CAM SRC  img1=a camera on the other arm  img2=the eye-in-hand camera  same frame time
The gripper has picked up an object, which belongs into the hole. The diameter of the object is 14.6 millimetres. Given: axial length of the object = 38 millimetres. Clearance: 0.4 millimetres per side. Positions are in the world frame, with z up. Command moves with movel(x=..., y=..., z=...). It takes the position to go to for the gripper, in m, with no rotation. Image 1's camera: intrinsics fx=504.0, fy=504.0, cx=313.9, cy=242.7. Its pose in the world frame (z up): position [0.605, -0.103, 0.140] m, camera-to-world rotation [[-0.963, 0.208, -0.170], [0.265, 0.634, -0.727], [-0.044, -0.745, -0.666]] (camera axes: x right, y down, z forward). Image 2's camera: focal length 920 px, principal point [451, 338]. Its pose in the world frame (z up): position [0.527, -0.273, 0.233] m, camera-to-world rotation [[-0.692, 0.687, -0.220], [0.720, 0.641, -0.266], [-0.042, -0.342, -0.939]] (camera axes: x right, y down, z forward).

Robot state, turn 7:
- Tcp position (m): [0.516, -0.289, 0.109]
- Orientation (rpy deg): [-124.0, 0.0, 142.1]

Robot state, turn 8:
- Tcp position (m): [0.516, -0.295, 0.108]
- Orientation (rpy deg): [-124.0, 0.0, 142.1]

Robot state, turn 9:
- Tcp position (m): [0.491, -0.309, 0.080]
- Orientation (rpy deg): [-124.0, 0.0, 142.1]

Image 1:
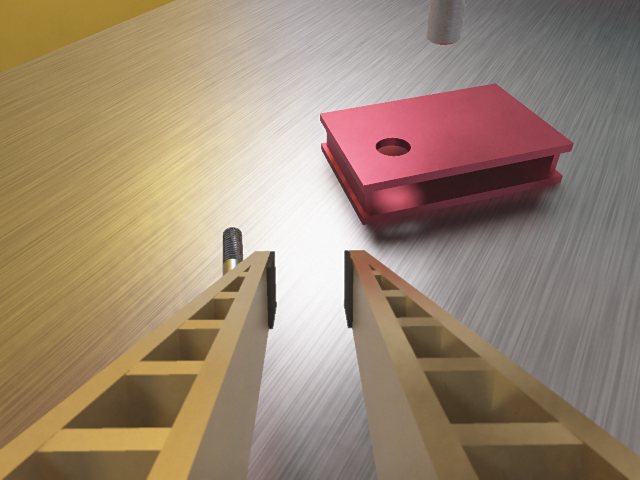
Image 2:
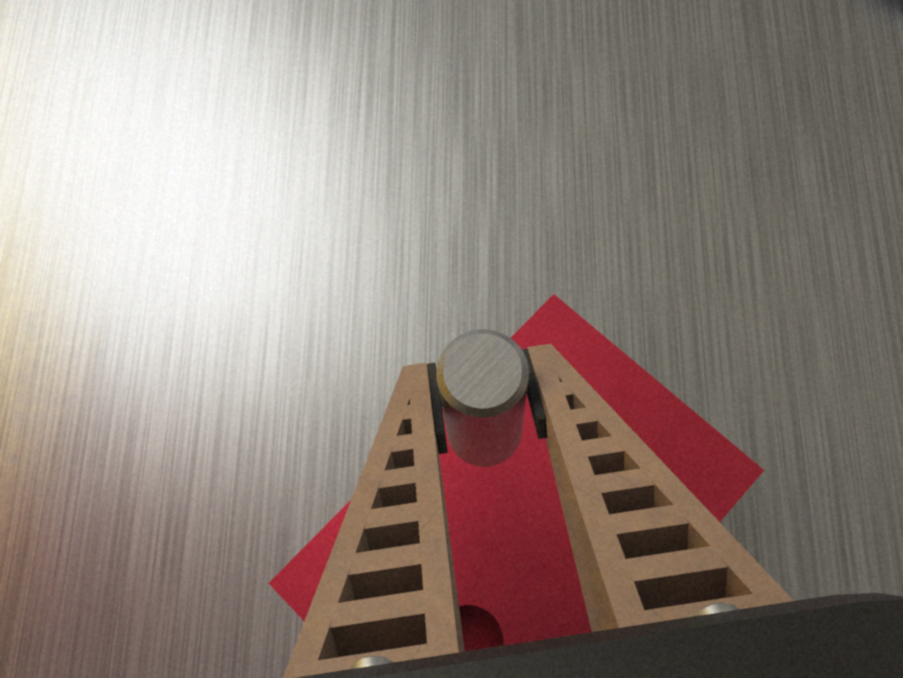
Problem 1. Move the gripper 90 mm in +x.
movel(x=0.581, y=-0.309, z=0.080)
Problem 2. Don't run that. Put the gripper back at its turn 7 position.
movel(x=0.516, y=-0.289, z=0.109)
